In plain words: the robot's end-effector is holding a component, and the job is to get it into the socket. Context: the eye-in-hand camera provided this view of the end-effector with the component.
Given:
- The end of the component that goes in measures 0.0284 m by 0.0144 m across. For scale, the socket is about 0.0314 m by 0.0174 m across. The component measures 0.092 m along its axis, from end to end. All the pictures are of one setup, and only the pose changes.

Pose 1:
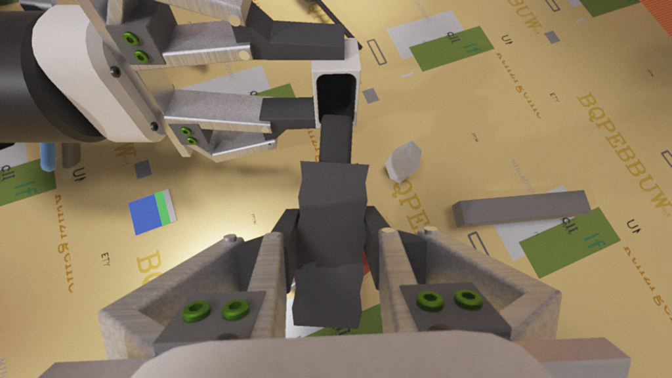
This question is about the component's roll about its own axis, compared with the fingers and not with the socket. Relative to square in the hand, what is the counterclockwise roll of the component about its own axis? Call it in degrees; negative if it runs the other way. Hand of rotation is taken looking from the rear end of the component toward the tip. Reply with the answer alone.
0.5
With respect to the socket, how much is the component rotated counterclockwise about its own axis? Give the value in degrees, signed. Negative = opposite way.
-0.9
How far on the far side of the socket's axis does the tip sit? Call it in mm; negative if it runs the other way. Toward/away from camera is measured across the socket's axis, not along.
4.6
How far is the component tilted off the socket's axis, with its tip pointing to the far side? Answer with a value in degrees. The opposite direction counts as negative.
-30.6
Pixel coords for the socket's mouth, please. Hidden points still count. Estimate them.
(336, 102)
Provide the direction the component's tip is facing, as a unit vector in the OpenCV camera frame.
[0.05, -1.00, 0.03]

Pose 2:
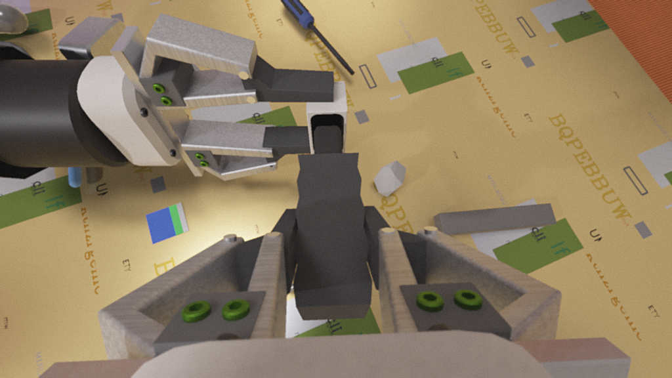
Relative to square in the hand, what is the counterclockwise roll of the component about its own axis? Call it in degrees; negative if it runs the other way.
0.0
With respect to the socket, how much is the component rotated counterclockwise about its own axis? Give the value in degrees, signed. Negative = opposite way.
0.0
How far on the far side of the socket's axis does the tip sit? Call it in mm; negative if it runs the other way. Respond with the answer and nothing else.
0.0
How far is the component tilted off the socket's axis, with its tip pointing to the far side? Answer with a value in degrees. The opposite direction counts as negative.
0.0
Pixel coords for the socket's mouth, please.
(327, 134)
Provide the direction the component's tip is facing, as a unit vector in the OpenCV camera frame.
[-0.04, -0.84, 0.54]

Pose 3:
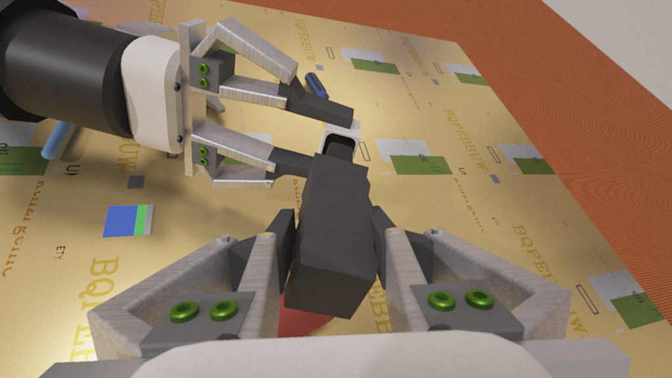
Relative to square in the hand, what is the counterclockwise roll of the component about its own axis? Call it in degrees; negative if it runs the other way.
-18.1
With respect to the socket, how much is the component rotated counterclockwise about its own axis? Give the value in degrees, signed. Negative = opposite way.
-2.5
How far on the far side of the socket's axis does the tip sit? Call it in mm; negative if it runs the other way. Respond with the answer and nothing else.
0.3
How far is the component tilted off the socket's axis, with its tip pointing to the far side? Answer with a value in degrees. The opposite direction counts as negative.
-1.5
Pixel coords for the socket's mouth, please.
(335, 158)
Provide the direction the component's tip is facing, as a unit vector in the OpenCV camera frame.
[0.03, -0.62, 0.79]
